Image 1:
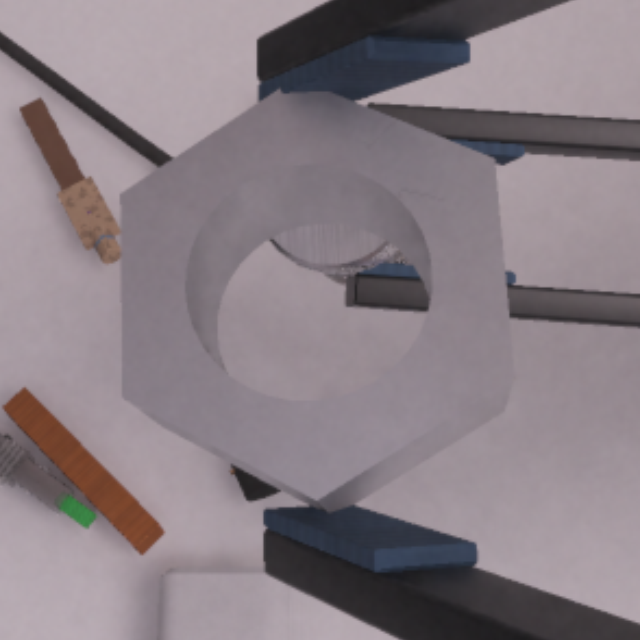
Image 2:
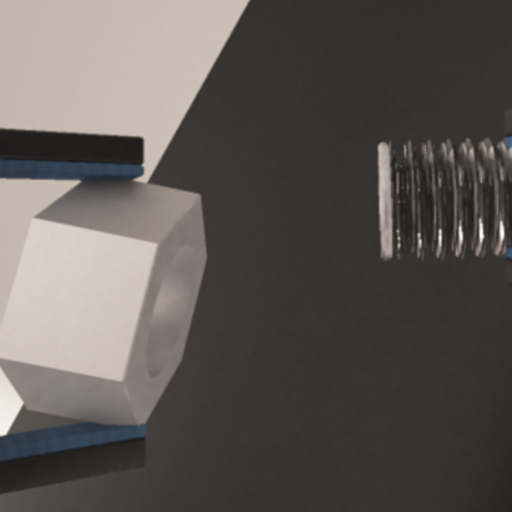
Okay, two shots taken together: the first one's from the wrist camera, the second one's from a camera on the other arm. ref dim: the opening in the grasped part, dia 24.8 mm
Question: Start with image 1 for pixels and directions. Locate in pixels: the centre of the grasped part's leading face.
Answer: (322, 325)
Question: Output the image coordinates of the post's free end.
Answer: (330, 190)
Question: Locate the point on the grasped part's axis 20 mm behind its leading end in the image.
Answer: (306, 281)
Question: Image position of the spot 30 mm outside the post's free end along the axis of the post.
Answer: (308, 170)
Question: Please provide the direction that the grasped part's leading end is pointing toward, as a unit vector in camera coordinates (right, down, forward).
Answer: [0.26, 0.25, 0.93]
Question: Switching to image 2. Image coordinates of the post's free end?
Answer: (380, 201)
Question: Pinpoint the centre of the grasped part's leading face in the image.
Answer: (171, 309)
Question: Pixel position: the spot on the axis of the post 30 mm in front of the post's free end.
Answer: (223, 206)
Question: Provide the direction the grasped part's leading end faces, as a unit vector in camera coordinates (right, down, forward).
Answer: [0.98, 0.21, 0.06]
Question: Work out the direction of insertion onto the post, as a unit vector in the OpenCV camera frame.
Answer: [1.00, -0.03, 0.07]
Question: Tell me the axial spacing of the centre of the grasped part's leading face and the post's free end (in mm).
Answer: 39.4 mm
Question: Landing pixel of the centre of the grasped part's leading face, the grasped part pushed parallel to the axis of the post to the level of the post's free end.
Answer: (383, 300)
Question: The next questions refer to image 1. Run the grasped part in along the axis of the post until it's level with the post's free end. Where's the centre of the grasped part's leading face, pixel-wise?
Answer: (348, 320)
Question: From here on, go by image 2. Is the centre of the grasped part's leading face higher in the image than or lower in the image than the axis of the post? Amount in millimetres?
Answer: lower, 19.1 mm
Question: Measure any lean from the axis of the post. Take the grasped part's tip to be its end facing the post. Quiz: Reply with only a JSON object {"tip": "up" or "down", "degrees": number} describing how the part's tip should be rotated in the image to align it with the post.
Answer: {"tip": "up", "degrees": 14.0}
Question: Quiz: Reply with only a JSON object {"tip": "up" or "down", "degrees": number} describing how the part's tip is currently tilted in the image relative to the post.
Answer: {"tip": "down", "degrees": 14.0}
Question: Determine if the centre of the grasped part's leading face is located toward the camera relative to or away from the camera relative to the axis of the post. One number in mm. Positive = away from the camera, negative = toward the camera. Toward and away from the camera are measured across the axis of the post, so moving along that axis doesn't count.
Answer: -2.5
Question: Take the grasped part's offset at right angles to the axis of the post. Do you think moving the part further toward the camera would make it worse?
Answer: Yes
